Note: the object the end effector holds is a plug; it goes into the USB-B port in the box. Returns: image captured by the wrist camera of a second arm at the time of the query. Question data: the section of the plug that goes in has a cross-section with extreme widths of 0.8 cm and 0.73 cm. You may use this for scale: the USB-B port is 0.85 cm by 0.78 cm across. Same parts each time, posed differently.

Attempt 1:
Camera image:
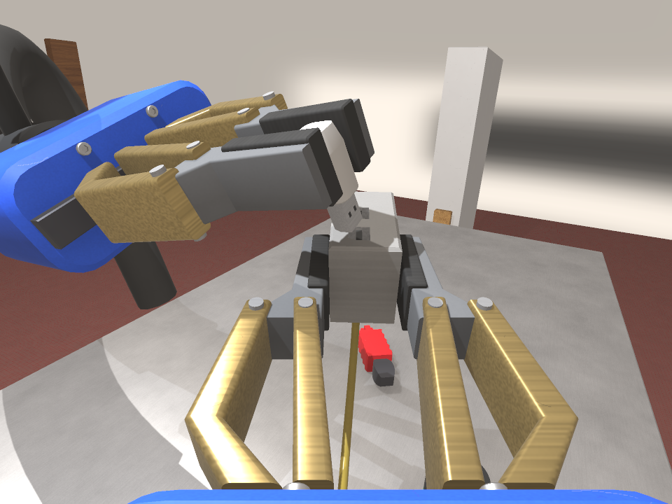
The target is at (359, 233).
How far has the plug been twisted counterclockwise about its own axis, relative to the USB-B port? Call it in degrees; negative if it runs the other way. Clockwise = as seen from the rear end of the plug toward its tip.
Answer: -27
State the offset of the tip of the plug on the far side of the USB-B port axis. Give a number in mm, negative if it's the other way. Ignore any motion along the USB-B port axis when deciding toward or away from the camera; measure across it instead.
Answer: -6.3
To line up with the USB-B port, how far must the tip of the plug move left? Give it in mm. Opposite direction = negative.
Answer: -3.8
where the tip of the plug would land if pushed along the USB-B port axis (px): (347, 243)
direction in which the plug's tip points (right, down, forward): [0.31, 0.77, 0.55]

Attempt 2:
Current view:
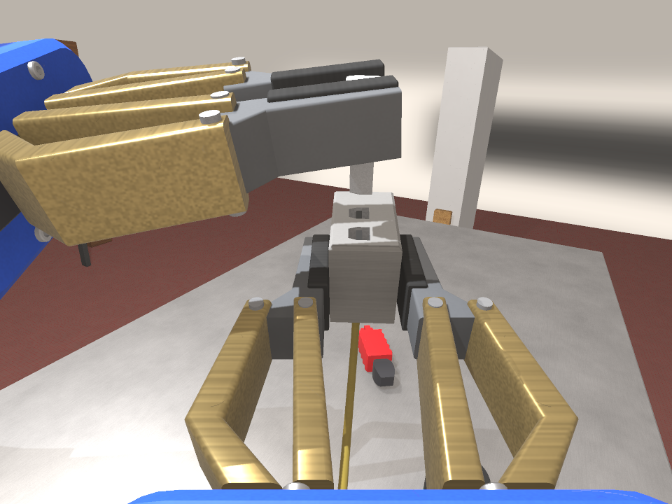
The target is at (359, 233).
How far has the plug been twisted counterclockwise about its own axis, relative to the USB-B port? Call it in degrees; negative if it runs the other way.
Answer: 0
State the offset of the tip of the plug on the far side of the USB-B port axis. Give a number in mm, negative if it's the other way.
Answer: 0.2
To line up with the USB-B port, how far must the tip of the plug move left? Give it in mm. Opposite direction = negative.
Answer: 0.0
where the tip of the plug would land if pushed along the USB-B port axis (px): (359, 233)
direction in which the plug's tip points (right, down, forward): [0.00, 0.81, 0.58]

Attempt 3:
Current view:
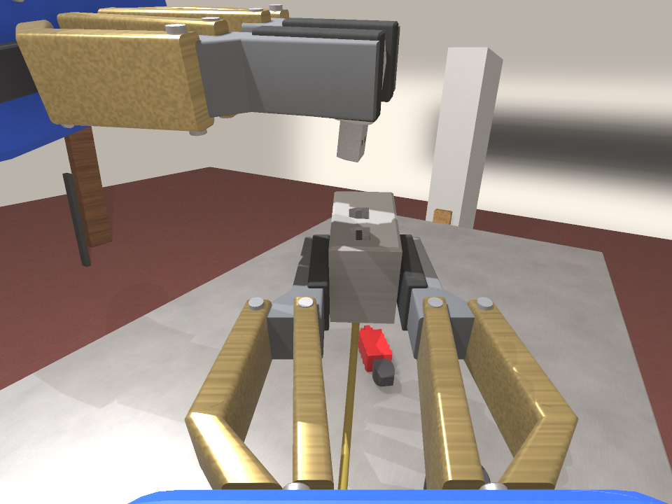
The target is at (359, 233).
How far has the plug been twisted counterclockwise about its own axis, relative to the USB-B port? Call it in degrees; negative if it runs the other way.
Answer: -14
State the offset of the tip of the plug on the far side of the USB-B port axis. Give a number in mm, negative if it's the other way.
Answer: 0.8
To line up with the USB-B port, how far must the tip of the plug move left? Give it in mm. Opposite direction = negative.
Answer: -3.7
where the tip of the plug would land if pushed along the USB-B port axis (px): (348, 231)
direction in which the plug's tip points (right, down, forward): [-0.10, 0.83, 0.55]

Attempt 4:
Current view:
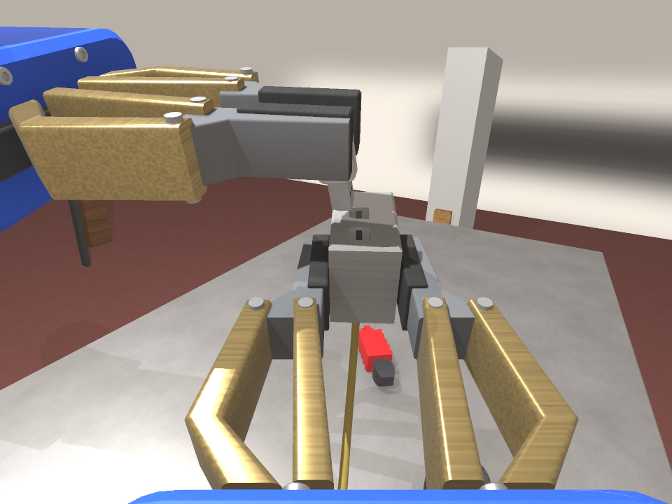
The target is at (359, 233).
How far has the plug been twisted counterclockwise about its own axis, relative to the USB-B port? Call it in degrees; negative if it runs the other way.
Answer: -8
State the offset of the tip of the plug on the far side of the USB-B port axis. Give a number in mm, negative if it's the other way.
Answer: 8.5
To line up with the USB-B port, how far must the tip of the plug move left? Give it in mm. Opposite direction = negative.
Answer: -5.9
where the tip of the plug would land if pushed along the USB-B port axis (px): (343, 220)
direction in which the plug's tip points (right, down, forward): [0.15, 0.78, 0.61]

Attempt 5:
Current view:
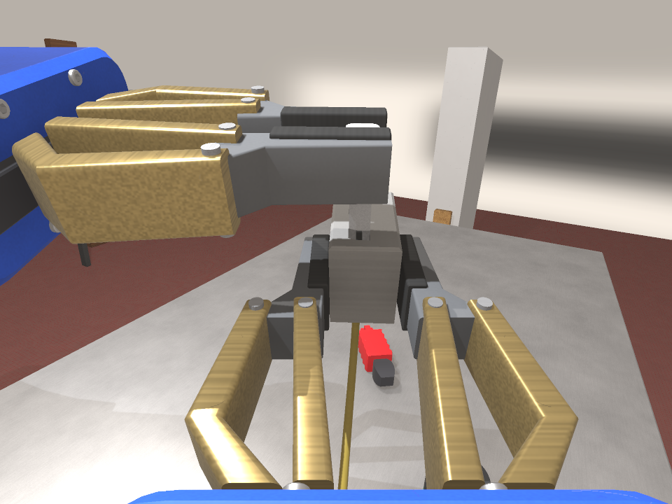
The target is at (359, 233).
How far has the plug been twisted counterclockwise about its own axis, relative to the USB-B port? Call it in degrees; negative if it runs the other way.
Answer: 0
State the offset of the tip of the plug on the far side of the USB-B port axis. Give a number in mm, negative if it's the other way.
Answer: 0.0
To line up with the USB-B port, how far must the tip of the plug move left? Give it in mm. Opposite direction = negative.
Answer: 0.0
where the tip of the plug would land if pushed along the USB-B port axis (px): (359, 233)
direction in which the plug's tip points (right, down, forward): [0.00, 0.81, 0.59]

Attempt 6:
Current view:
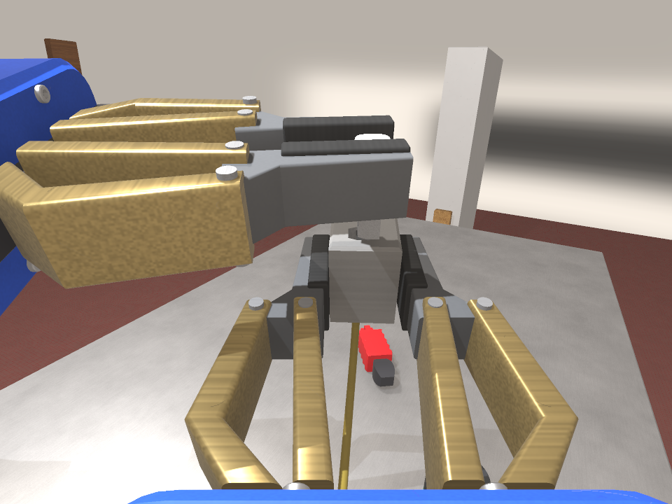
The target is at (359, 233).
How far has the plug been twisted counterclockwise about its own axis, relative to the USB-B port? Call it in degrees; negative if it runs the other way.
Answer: 2
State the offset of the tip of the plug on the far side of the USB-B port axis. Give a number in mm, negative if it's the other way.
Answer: -3.2
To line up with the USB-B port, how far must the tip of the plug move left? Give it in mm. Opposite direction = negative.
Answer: 3.1
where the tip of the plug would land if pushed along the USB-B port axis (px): (367, 238)
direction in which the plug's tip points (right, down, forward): [0.01, 0.72, 0.70]

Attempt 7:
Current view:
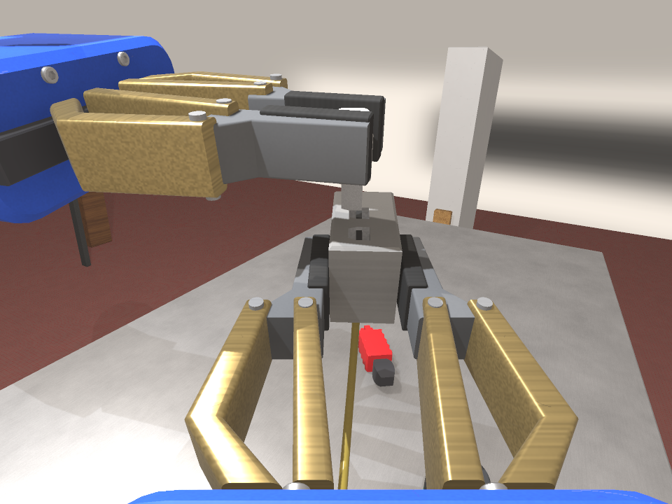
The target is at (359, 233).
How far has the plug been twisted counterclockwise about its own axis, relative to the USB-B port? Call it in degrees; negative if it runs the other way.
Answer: 2
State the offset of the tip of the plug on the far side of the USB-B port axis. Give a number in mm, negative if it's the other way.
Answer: 9.9
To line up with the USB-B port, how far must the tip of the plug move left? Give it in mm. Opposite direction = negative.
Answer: -3.1
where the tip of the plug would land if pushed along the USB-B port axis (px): (351, 218)
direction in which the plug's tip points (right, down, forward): [0.01, 0.75, 0.66]
